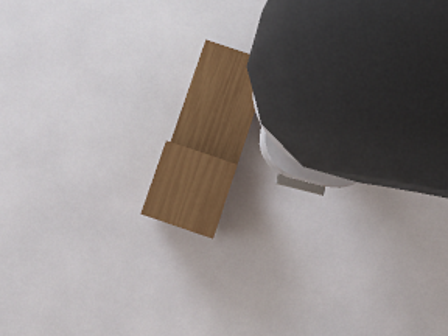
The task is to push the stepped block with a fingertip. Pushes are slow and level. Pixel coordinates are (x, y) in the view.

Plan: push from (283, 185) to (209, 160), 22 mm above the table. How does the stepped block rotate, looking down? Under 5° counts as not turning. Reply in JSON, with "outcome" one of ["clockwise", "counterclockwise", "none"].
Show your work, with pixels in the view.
In the view, it goes mostly left.
The center of mass is at (202, 156).
The push's line passes through the center of mass.
Pushing left, through the center of mass, slides it with almost no turn.
Answer: {"outcome": "none"}
